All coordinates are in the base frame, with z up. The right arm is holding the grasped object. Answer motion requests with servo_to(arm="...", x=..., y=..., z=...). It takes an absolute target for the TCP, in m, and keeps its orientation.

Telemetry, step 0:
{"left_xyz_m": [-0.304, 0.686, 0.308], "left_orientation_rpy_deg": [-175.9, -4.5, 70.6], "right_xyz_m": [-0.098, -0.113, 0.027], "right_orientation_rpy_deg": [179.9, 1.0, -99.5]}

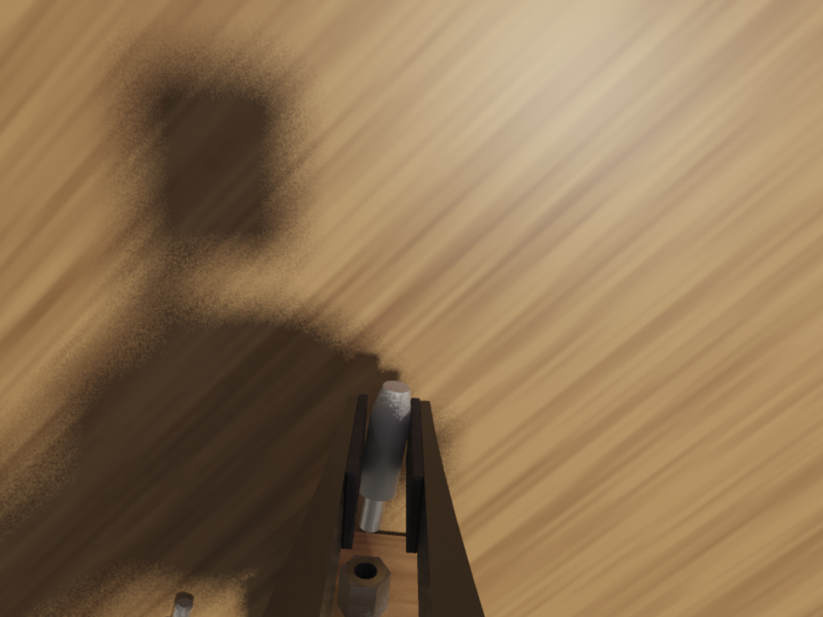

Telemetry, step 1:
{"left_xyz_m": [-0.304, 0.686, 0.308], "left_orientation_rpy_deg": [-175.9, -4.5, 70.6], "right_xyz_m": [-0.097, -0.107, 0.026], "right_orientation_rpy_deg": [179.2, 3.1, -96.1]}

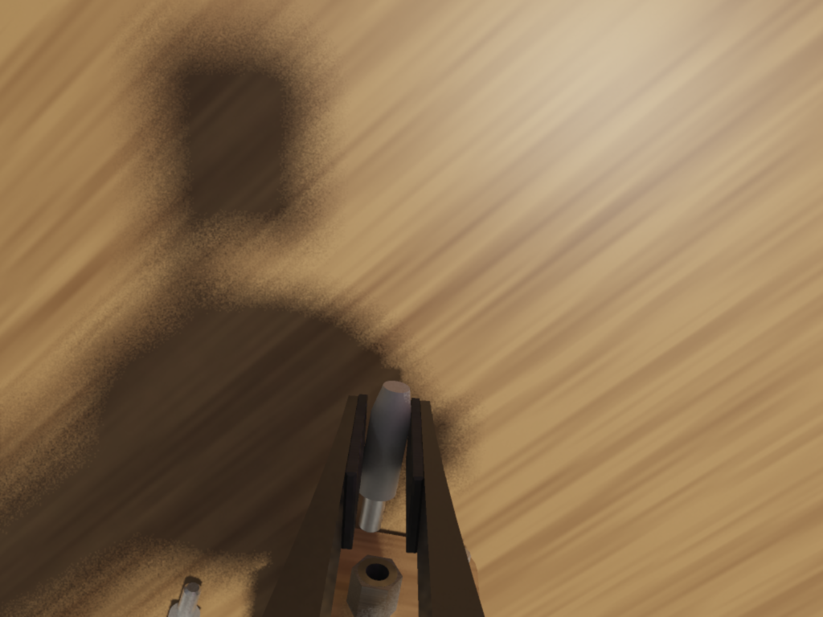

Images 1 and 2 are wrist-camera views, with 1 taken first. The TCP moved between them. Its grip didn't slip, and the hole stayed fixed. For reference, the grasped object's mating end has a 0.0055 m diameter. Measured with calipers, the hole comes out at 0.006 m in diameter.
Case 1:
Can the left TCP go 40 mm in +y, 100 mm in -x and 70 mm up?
servo_to(arm="left", x=-0.404, y=0.726, z=0.378)
